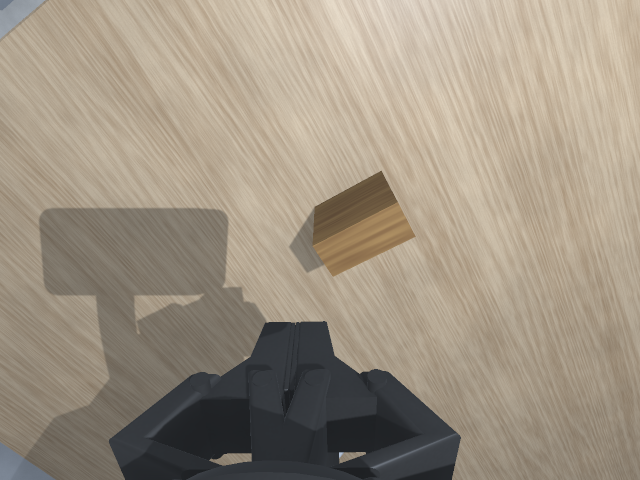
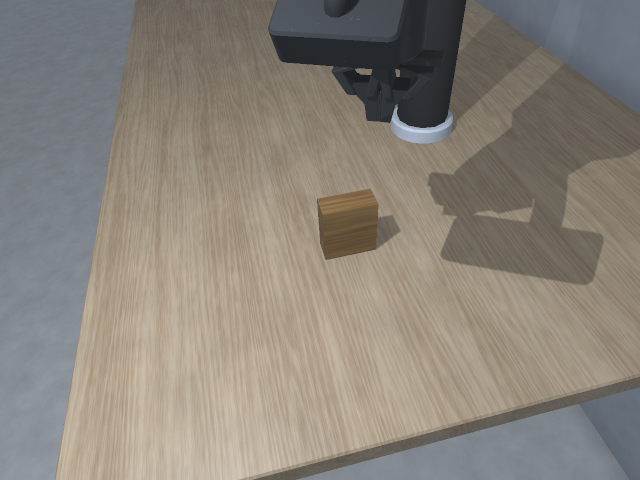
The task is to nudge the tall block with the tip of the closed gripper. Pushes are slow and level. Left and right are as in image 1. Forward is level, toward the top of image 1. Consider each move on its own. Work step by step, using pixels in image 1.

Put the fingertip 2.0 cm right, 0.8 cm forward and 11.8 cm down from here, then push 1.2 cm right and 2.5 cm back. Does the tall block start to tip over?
Center of mass: (358, 219)
Path: (343, 196) to (361, 233)
The push is 6.3 cm up, and the edge of the base is 1.3 cm past the center of mass.
Tipping takes table friction over about 0.2, and most tables have more.
Answer: Yes

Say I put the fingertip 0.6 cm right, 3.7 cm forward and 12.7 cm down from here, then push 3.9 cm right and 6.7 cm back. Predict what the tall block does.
Center of mass: (358, 219)
Path: (319, 144) to (378, 247)
The push is 5.5 cm up, and the edge of the base is 1.3 cm past the center of mass.
Tipping takes table friction over about 0.2, and most tables have more.
Answer: It starts to tip over.
